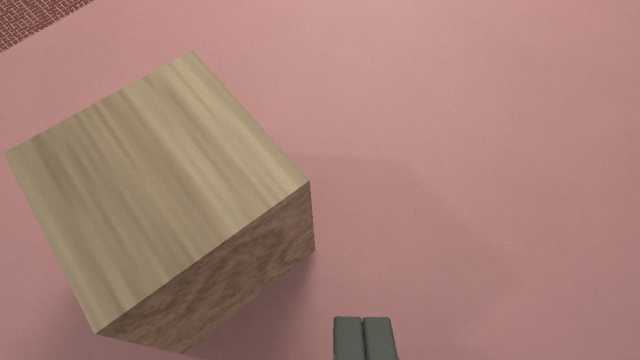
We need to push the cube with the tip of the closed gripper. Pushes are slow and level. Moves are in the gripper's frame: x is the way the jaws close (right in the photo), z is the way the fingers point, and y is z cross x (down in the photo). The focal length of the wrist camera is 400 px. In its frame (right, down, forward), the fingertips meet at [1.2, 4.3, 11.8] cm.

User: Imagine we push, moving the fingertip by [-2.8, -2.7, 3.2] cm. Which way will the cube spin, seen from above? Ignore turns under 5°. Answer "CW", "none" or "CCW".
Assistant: CCW
